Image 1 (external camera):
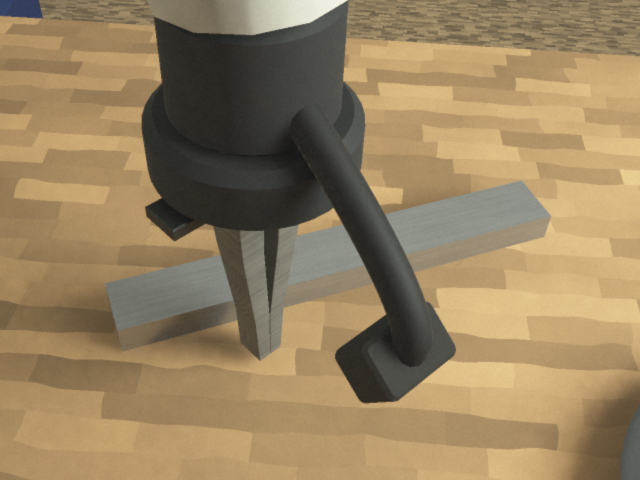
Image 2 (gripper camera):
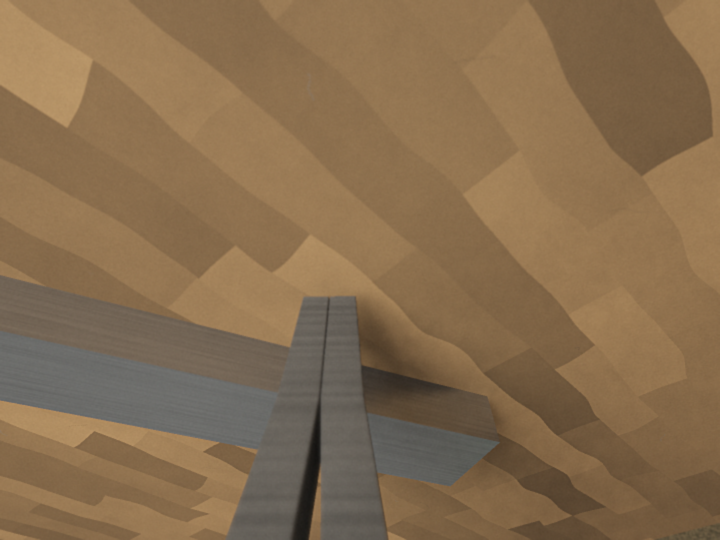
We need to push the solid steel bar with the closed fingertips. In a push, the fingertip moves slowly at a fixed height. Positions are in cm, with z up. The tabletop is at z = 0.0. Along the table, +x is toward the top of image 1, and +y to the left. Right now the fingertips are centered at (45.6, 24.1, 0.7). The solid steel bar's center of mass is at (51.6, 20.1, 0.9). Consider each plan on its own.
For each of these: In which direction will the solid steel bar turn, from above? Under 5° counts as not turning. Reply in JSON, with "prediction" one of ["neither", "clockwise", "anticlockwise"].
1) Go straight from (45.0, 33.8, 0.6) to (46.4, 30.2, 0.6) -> {"prediction": "neither"}
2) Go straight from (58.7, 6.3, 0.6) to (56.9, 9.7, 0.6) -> {"prediction": "neither"}
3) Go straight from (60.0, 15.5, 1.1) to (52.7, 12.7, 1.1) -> {"prediction": "clockwise"}
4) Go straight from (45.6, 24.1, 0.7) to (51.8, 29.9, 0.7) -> {"prediction": "clockwise"}
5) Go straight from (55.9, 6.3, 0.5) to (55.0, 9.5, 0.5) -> {"prediction": "neither"}
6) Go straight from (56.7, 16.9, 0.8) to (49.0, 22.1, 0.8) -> {"prediction": "neither"}
